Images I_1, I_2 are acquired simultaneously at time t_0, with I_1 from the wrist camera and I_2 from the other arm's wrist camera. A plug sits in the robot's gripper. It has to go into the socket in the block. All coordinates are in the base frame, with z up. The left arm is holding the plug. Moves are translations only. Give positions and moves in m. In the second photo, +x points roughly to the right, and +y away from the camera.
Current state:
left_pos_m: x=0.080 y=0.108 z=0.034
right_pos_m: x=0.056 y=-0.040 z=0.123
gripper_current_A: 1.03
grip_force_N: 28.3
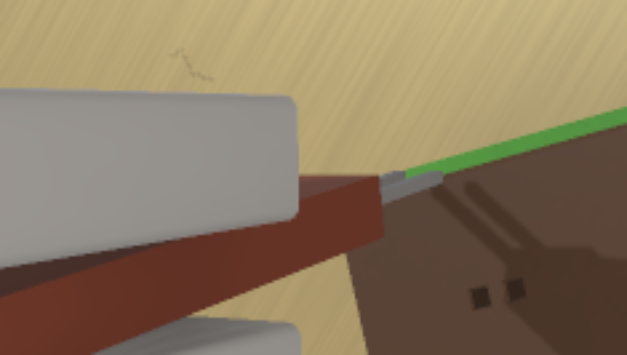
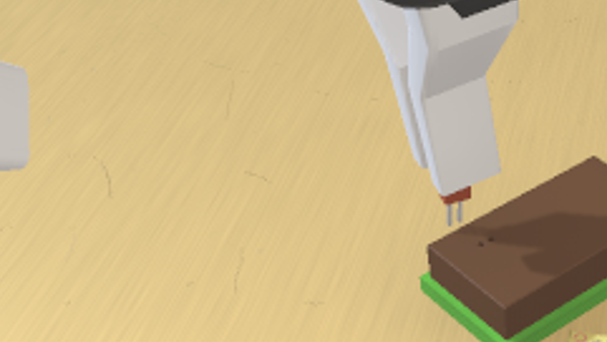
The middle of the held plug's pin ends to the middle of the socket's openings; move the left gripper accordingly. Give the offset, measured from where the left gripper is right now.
x=0.007 y=-0.005 z=-0.002
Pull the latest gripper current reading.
1.03 A
